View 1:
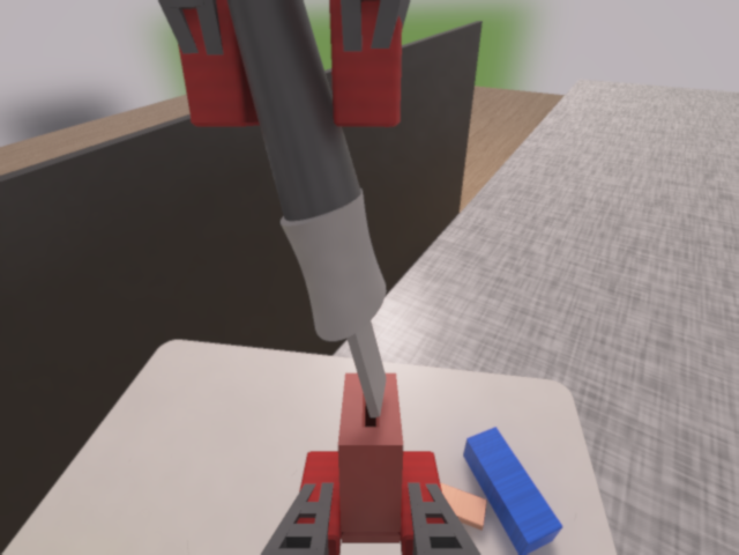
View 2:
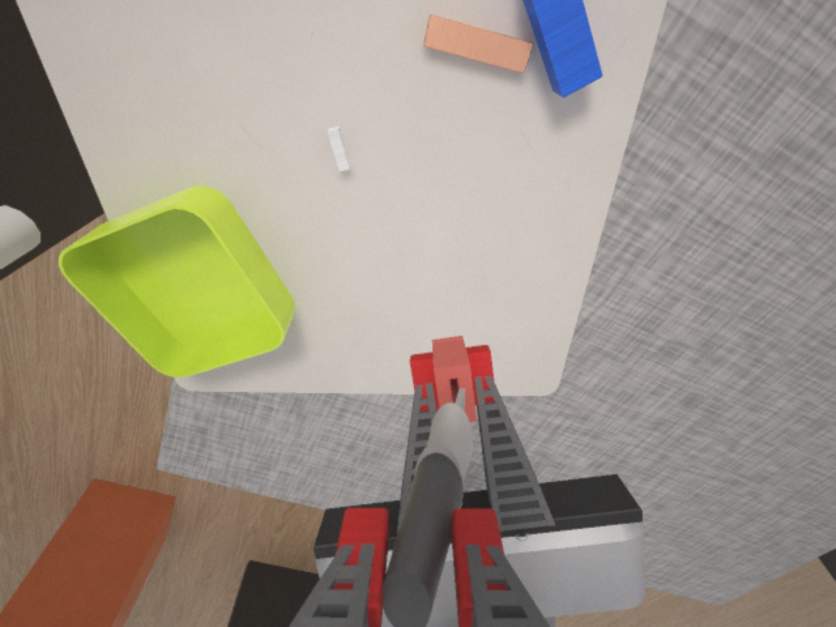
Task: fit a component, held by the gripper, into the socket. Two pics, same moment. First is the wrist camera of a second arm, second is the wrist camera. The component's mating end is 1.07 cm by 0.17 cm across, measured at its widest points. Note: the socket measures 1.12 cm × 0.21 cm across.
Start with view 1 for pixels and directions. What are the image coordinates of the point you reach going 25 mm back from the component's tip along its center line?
[345, 277]

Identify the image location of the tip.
[379, 397]

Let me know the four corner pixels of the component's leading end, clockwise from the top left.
[378, 380], [386, 379], [379, 416], [371, 417]

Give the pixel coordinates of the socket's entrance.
[370, 404]

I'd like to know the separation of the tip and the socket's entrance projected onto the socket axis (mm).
3 mm

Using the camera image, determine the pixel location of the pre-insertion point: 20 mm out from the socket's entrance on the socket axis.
[370, 311]

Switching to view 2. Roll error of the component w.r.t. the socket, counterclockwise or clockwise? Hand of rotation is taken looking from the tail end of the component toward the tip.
Clockwise

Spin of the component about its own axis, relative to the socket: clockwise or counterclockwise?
Clockwise

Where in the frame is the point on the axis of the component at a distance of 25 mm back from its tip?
[447, 453]

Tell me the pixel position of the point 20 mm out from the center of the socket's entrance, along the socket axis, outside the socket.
[461, 432]

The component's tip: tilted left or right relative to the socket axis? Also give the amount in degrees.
Right, 13°

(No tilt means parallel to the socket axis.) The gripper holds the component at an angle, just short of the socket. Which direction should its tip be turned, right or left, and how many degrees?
Left, 13 degrees

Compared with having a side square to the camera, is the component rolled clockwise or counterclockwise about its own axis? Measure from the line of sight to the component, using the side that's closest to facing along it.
Counterclockwise

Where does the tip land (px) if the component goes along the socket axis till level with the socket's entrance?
[461, 398]

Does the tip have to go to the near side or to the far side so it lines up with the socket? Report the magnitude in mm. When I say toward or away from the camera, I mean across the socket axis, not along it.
Near side, 1 mm

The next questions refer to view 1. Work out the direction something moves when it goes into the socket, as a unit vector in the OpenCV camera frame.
[0.00, 0.93, 0.36]

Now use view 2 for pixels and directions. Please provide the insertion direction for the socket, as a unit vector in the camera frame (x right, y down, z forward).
[0.01, -0.29, 0.96]

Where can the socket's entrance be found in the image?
[455, 395]

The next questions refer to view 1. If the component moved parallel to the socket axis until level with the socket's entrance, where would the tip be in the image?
[379, 408]

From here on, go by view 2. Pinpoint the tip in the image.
[462, 402]
